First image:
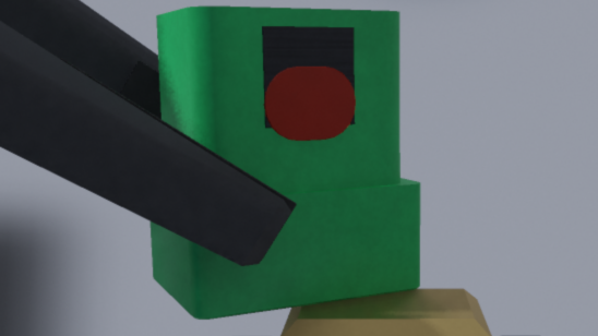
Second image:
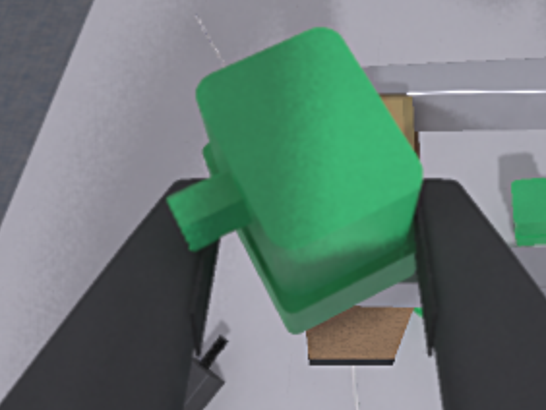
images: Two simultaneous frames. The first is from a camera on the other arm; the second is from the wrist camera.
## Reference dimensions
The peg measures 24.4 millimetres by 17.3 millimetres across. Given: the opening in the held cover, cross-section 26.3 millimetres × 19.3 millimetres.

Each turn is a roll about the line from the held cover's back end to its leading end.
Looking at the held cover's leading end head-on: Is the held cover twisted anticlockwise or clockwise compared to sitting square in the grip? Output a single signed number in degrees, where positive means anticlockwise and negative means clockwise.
-28
